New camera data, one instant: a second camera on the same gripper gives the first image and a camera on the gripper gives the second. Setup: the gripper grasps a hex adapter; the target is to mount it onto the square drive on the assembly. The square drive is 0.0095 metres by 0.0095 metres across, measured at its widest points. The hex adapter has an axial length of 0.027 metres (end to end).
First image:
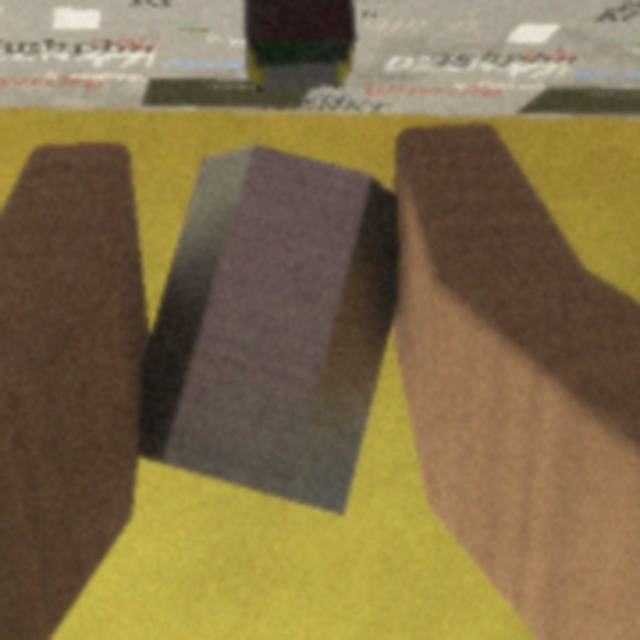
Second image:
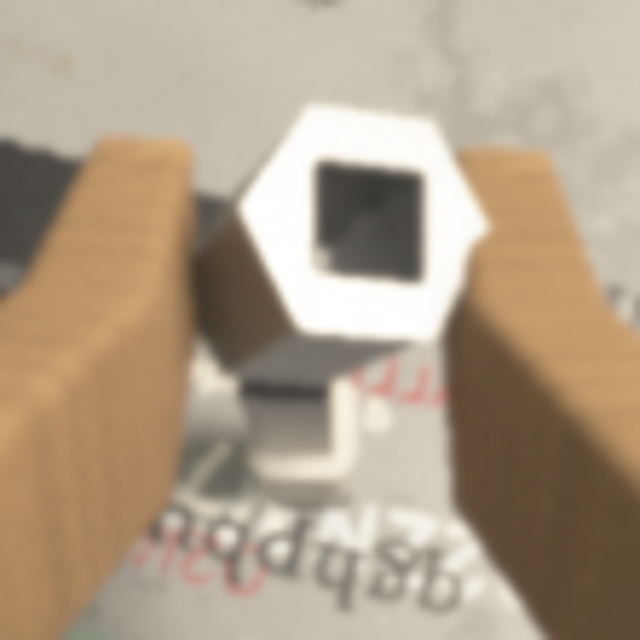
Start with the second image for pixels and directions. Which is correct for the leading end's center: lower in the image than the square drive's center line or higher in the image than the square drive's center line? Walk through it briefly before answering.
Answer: Leading end at (276,292), square drive at (283,350)
Gap along the axis ≈ 8.7 mm
Pushed straight on, it lands at (279,311)
Its miss has a component of 39.3 px up in the image
Scale that way ≈ 9.8 px/mm
Offset = 39.3 / 9.8 = 4.0 mm
Final answer: Higher
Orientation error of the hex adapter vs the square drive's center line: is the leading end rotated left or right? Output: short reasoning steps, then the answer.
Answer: Leading end at (276,292)
20 mm back along its center line: (341,243)
If it were straight, that would be at (265,239)
The difference has a component of 76.2 px right
At about 12.35 px/mm, that's 76.2 / 12.35 = 6.2 mm
Its back end leans asin(6.2 / 20) = 18° that way, so its leading end points left
Final answer: Left
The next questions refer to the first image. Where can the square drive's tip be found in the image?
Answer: (300,77)
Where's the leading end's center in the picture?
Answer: (310,184)
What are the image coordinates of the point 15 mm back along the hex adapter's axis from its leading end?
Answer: (266,346)
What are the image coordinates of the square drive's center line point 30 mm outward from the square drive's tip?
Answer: (320,424)
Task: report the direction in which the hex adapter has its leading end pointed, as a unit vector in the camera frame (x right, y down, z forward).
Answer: [0.27, -0.94, 0.21]
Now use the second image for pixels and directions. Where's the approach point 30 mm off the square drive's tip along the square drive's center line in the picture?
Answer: (268,283)
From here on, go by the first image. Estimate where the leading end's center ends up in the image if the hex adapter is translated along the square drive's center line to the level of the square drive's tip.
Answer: (305,92)
